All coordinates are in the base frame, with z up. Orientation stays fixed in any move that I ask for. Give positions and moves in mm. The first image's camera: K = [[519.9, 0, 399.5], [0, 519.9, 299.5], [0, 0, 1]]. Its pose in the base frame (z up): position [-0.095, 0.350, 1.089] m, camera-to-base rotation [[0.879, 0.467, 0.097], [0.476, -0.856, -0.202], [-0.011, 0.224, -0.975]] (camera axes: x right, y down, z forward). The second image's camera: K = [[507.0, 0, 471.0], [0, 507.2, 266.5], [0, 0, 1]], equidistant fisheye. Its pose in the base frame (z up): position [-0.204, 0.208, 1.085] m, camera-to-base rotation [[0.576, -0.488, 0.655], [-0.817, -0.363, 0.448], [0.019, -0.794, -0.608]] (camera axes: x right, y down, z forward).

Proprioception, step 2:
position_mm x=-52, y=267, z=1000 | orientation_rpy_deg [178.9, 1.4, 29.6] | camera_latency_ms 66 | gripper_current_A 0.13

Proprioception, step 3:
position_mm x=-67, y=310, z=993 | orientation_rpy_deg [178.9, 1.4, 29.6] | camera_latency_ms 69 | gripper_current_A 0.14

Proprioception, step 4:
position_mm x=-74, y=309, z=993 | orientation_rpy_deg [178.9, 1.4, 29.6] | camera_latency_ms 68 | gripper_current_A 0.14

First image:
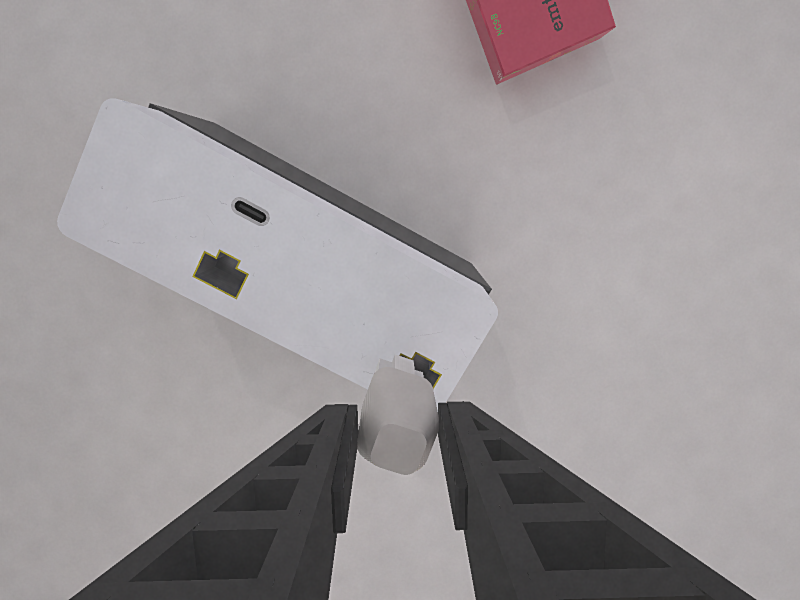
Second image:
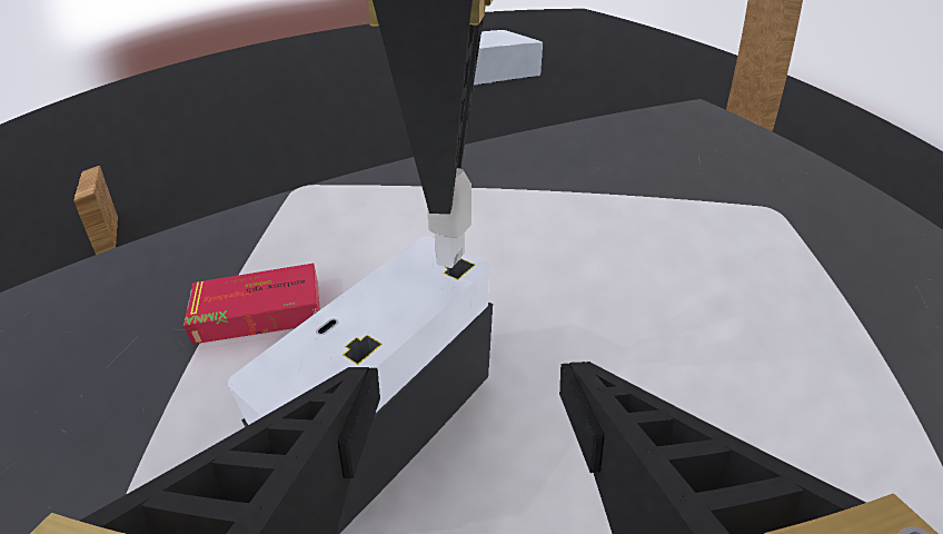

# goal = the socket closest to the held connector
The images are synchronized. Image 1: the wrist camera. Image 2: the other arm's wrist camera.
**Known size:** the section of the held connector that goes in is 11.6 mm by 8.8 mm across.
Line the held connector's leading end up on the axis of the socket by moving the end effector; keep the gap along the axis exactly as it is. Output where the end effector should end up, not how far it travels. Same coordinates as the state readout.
x=-69, y=309, z=993
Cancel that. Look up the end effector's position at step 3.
x=-67, y=310, z=993
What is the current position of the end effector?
x=-74, y=309, z=993
